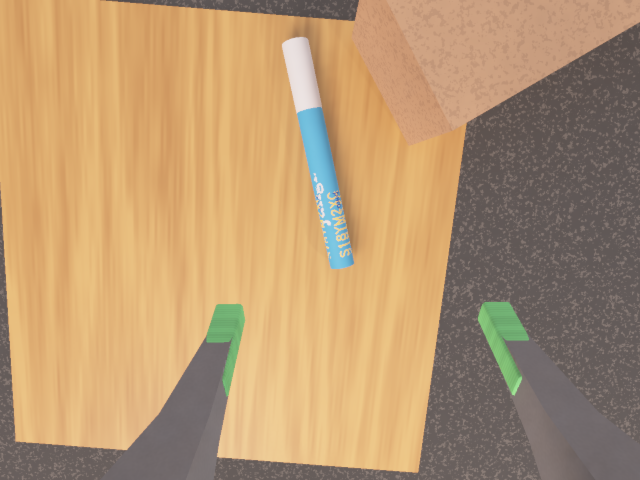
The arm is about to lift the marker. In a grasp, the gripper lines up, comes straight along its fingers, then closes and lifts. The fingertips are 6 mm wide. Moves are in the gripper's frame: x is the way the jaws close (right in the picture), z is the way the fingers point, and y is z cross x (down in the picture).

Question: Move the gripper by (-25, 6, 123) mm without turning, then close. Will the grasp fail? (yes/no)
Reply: no

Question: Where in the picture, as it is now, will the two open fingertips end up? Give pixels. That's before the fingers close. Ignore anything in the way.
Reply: (239, 178) and (371, 177)

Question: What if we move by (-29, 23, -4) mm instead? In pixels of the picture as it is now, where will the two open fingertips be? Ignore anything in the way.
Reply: (174, 362) and (392, 360)

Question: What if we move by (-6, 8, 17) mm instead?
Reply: (237, 294) and (444, 293)

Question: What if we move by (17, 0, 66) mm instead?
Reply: (301, 215) and (468, 214)
